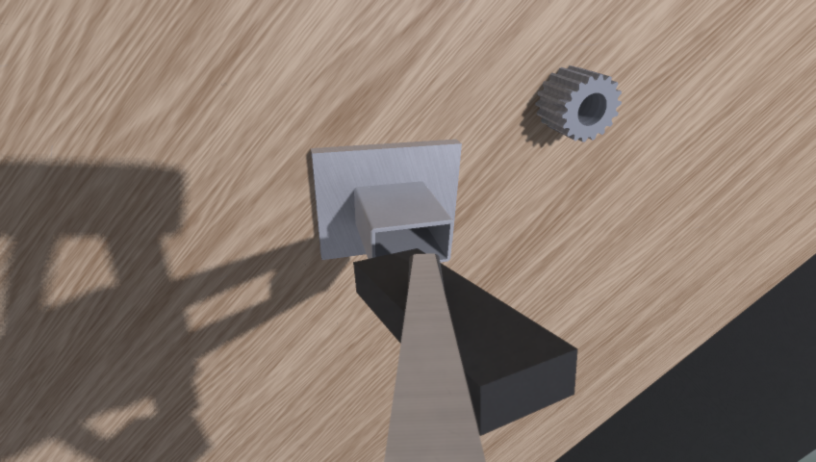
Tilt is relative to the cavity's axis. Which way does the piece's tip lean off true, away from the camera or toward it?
Away
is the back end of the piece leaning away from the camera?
no
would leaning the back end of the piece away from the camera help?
yes
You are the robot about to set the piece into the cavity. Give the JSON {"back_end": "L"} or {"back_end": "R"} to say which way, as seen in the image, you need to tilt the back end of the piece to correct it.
{"back_end": "L"}
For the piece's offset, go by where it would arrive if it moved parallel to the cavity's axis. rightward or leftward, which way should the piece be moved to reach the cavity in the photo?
rightward
